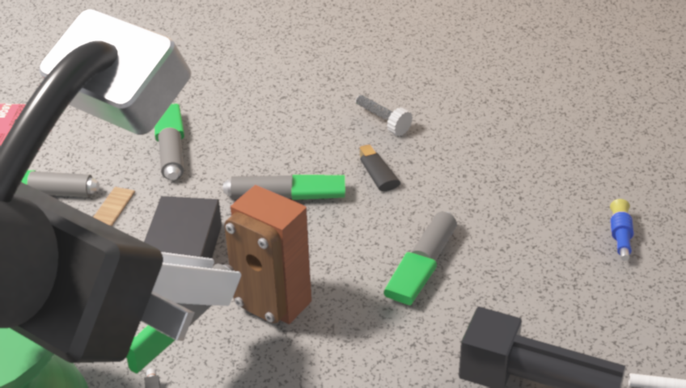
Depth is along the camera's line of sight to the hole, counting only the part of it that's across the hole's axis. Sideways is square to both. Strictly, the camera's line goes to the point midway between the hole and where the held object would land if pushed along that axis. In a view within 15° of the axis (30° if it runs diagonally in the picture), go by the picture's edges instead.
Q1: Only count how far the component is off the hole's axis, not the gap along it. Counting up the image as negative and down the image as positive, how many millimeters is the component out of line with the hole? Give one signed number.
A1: -6.1 mm

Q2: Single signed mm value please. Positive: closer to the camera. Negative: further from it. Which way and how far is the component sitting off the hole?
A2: -4.3

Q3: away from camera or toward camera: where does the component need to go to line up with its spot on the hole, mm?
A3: toward camera, 4.3 mm
